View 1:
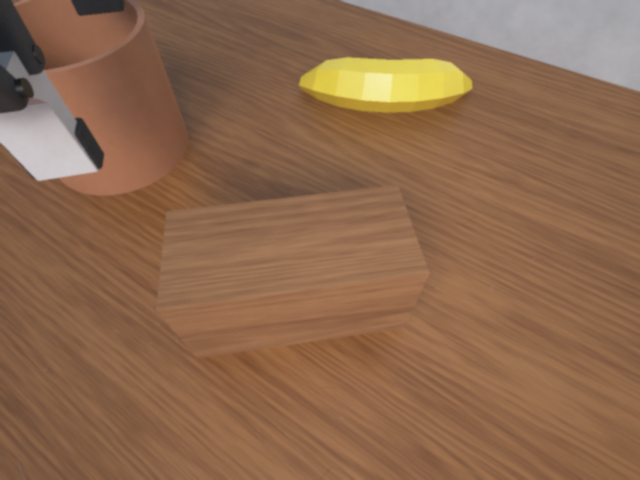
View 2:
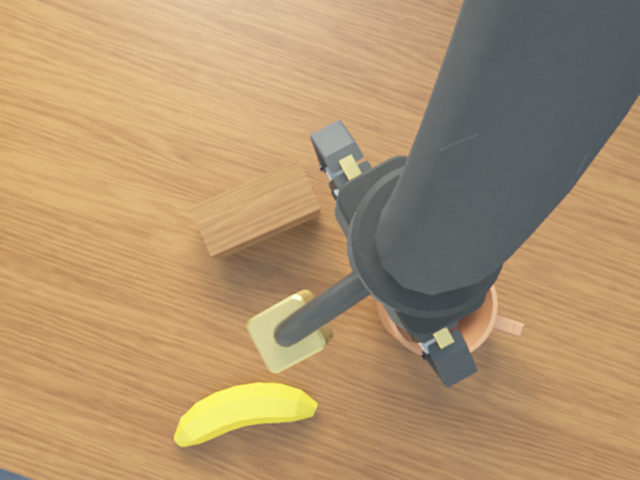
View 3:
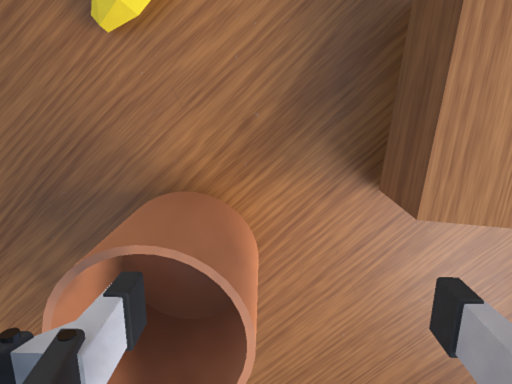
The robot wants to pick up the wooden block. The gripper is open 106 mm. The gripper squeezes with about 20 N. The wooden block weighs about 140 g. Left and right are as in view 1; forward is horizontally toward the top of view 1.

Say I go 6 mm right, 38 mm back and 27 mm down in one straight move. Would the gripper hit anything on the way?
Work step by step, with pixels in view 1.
Path of the gripper's tip: (89, 72) to (103, 181)
Height above the table: 84 mm to 57 mm
After 25 mm, a finger hits the mug at (121, 41).
Answer: Yes.
